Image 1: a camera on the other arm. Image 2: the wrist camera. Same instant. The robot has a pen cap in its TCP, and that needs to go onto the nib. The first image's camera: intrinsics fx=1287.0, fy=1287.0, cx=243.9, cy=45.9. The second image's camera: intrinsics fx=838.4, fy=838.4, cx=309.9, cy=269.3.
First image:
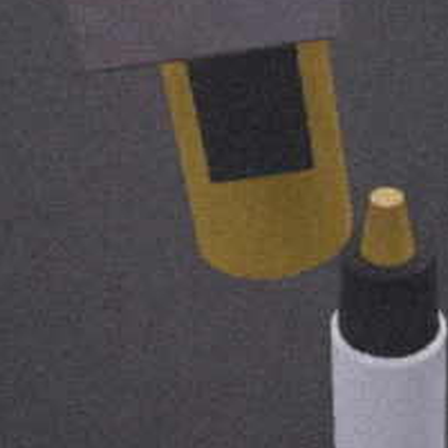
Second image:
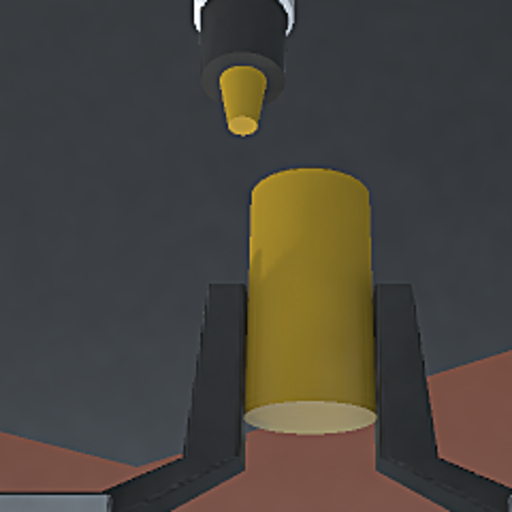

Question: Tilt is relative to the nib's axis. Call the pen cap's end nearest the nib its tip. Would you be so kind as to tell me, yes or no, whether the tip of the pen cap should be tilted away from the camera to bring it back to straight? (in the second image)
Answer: Yes
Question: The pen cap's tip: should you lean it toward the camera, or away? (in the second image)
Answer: away
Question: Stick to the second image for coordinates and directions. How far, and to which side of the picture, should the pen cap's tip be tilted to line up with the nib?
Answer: 2° to the left
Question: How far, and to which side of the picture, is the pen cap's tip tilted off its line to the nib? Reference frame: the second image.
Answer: 2° to the right
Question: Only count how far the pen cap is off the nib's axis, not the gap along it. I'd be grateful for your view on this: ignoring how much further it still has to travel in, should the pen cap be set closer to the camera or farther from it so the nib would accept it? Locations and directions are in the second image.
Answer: closer
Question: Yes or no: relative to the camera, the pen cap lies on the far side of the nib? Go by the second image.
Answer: Yes
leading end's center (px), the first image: (275, 232)
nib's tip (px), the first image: (387, 197)
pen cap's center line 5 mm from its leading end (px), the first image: (268, 193)
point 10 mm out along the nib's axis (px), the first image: (386, 121)
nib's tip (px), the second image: (242, 125)
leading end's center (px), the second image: (310, 197)
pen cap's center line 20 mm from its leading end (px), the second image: (310, 333)
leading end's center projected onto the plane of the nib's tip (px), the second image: (309, 182)
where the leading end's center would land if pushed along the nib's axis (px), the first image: (276, 251)
